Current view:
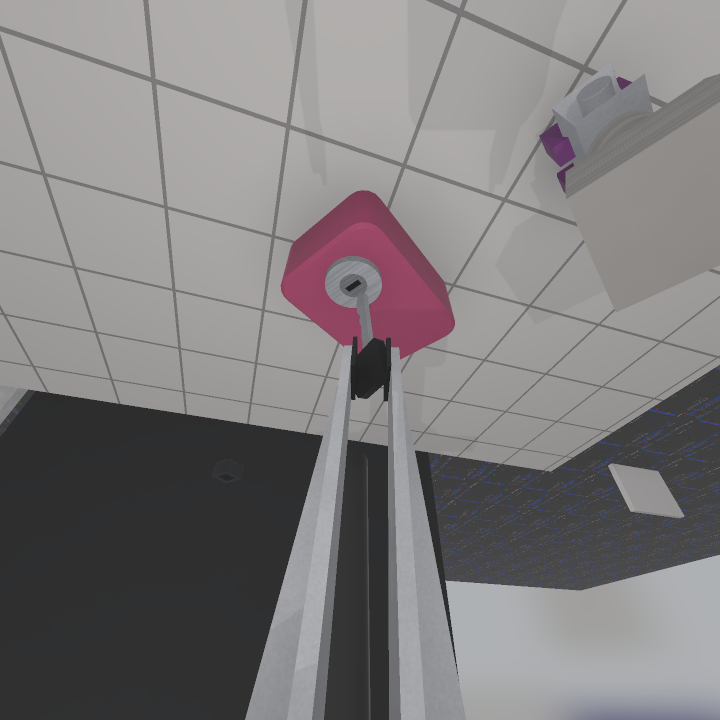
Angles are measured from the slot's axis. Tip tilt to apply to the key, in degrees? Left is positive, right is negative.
-5°

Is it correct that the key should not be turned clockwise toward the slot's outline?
No

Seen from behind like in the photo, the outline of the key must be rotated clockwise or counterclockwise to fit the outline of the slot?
clockwise

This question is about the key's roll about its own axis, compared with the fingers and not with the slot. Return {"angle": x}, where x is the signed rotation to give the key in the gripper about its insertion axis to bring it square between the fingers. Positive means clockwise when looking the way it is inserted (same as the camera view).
{"angle": -30}

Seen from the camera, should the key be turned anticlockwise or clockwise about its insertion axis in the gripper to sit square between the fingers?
Anticlockwise

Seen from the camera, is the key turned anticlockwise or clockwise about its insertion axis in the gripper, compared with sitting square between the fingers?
Clockwise

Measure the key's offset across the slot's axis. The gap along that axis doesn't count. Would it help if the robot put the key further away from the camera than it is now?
No

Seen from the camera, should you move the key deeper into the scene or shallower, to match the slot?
Shallower

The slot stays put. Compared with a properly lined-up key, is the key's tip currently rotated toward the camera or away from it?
The tip is rotated 9° toward the camera.

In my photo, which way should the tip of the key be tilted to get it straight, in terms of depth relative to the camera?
Away from the camera

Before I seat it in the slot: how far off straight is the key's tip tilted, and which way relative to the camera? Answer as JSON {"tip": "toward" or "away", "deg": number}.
{"tip": "toward", "deg": 9}

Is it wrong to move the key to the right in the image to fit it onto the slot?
Yes

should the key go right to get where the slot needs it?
no
